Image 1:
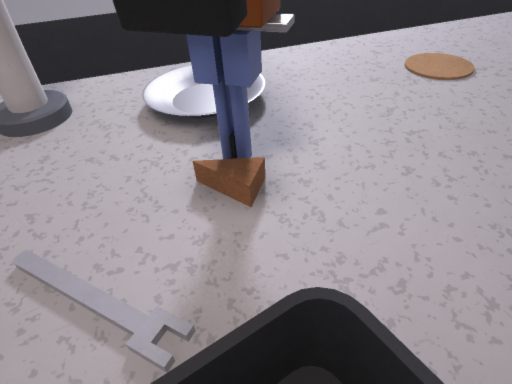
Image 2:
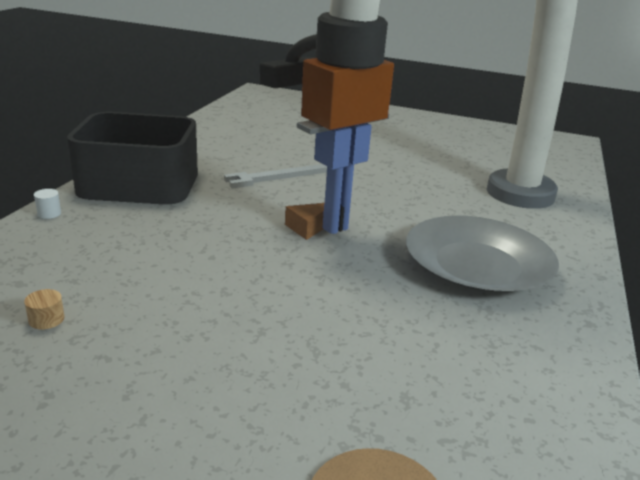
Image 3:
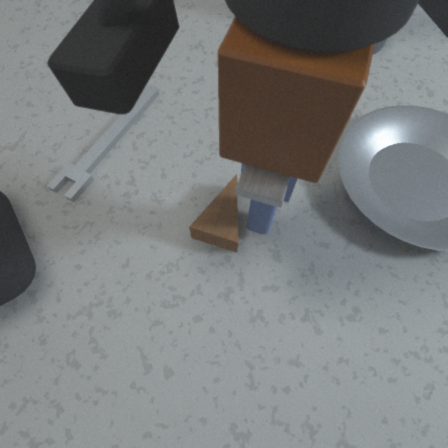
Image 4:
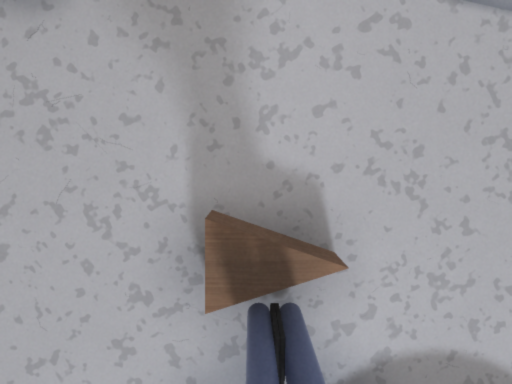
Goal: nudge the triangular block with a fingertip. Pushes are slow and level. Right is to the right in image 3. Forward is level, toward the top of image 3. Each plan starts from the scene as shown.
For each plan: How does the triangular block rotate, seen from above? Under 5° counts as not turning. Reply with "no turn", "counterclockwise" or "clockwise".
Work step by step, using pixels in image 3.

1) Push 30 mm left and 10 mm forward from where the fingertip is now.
Center of mass: (221, 219)
Path: (260, 219) to (225, 209)
Looking along the push, its line passes 10 mm right of the center of mass.
Pushing on the right turns it counterclockwise.
Answer: counterclockwise

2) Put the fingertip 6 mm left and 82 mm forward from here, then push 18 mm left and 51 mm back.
Center of mass: (221, 219)
Path: (249, 144) to (232, 189)
Looking along the push, its line passes 1 mm right of the center of mass.
That leaves almost no lever to turn it.
Answer: no turn

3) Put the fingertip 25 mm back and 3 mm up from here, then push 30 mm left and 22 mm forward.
Center of mass: (221, 219)
Path: (262, 244) to (225, 220)
The line of the push goes through the center of mass.
The fingertip meets that side 36° from head-on, so it slides along it, and the force ends up left of the center of mass.
That turns it clockwise.
Answer: clockwise

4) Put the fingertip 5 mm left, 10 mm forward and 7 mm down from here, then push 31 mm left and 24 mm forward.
Center of mass: (221, 219)
Path: (253, 213) to (219, 190)
Looking along the push, its line passes 25 mm right of the center of mass.
Pushing on the right turns it counterclockwise.
Answer: counterclockwise

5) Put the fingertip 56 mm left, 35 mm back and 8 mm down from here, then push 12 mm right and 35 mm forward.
Center of mass: (221, 219)
Path: (195, 260) to (210, 222)
Looking along the push, its line passes 10 mm left of the center of mass.
Pushing on the left turns it clockwise.
Answer: clockwise
